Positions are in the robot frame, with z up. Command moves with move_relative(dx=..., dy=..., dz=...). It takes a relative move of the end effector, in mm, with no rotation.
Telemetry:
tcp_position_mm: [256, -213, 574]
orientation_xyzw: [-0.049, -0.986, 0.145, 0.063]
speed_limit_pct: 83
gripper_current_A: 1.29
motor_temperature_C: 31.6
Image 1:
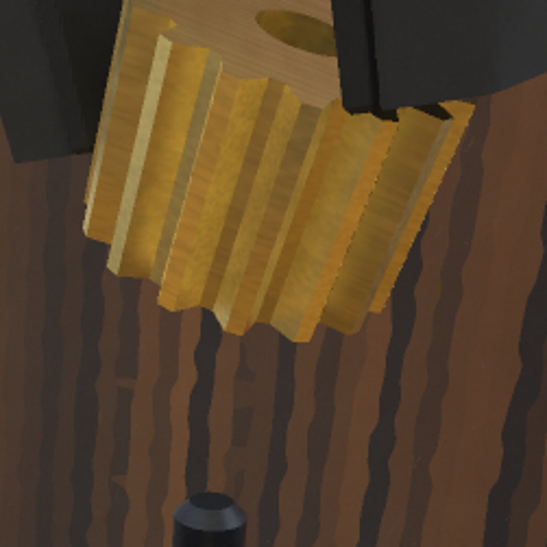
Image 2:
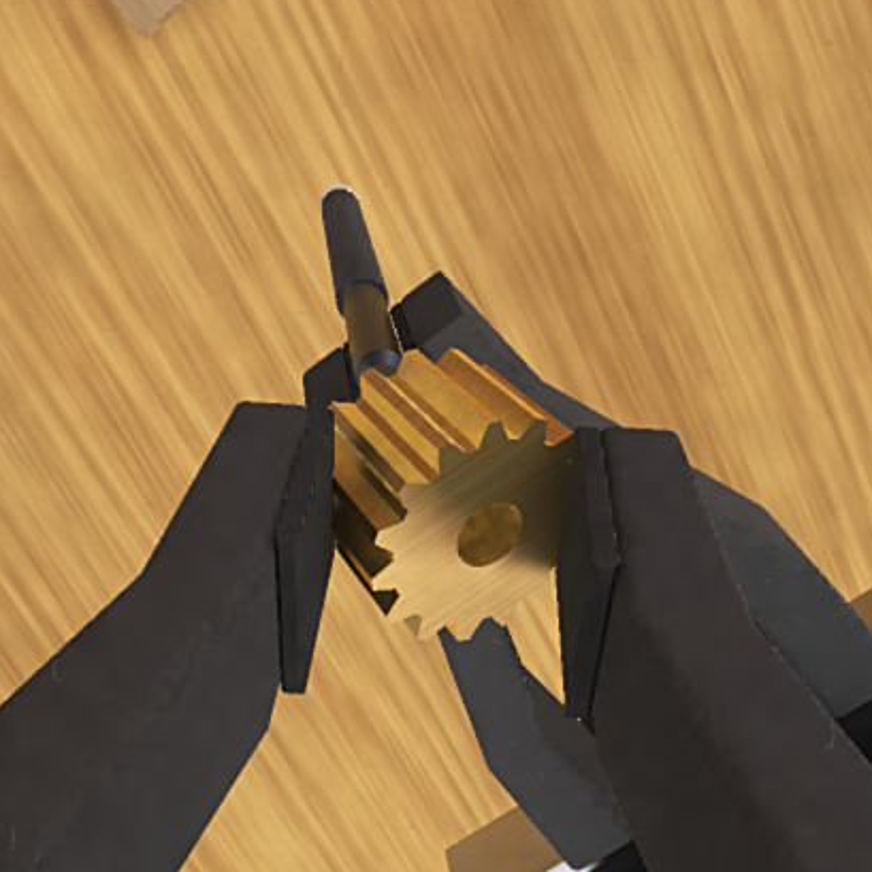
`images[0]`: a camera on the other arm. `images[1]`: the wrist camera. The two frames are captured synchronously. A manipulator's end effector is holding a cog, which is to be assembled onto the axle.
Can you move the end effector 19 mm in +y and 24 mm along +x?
move_relative(dx=24, dy=19, dz=0)
